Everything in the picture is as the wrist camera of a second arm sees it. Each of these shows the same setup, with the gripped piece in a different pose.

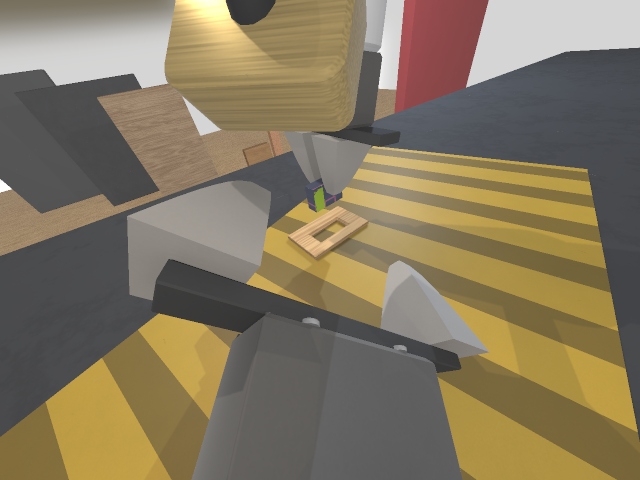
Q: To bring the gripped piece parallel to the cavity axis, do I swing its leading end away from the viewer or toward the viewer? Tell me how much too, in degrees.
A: 0 degrees

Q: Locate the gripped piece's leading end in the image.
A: (326, 203)

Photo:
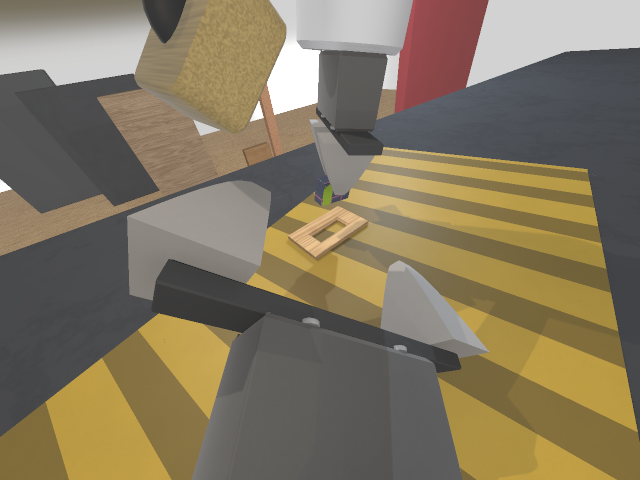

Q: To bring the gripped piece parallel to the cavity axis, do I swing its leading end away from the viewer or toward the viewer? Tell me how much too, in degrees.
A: 2 degrees toward

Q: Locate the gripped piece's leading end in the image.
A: (331, 199)
